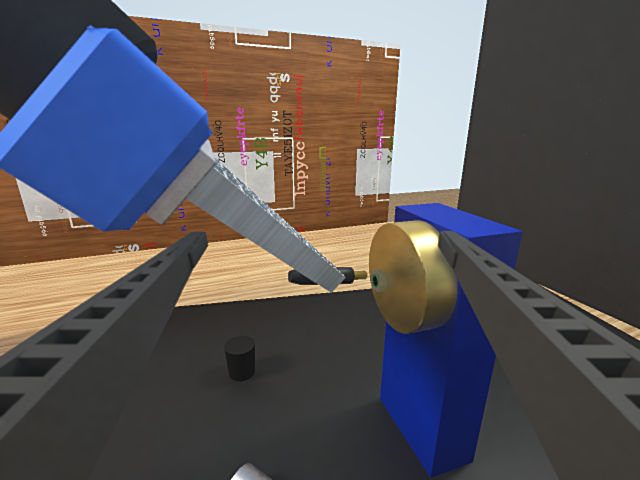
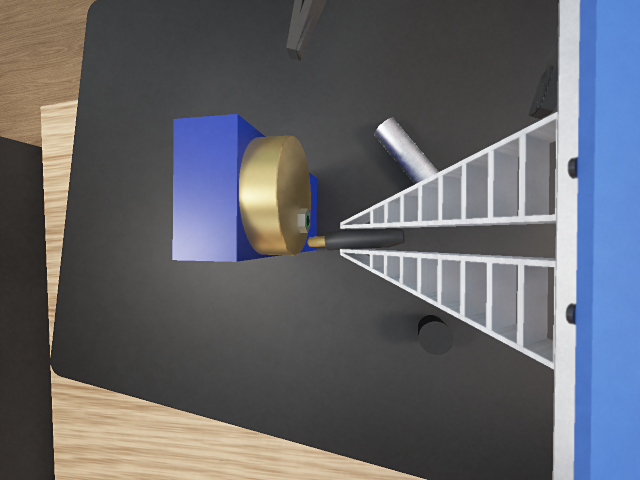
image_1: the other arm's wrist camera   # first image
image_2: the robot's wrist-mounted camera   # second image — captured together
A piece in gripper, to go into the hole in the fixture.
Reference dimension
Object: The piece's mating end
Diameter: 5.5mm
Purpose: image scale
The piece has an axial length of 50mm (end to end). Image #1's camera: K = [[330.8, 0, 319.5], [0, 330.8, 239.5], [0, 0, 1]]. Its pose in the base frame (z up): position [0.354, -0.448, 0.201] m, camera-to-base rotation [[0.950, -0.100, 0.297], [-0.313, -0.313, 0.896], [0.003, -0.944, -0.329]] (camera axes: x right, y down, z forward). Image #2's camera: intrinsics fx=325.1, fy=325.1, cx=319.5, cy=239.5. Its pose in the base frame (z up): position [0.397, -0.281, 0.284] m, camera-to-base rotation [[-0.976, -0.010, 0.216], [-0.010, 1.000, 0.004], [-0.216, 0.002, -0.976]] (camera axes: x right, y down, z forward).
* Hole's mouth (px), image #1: [375, 281]
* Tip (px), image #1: [366, 275]
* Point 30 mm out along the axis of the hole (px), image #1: [327, 288]
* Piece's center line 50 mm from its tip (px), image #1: [289, 276]
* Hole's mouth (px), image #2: [307, 220]
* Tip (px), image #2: [309, 242]
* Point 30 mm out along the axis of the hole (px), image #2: [363, 220]
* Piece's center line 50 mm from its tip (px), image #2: [403, 236]
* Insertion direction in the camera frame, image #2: [-0.98, -0.01, 0.22]
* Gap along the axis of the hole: 0.5 mm
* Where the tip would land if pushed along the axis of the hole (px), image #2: [308, 242]
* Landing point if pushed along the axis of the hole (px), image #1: [366, 275]
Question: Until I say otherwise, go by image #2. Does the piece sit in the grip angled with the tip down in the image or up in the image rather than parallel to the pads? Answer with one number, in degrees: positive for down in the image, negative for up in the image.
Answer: +4
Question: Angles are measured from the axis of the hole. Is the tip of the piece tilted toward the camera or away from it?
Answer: away
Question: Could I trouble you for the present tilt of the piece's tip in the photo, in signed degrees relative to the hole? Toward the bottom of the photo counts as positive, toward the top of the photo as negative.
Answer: +4°
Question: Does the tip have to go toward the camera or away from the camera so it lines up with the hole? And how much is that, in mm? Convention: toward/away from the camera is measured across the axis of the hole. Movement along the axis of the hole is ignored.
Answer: Toward, 0.9 mm
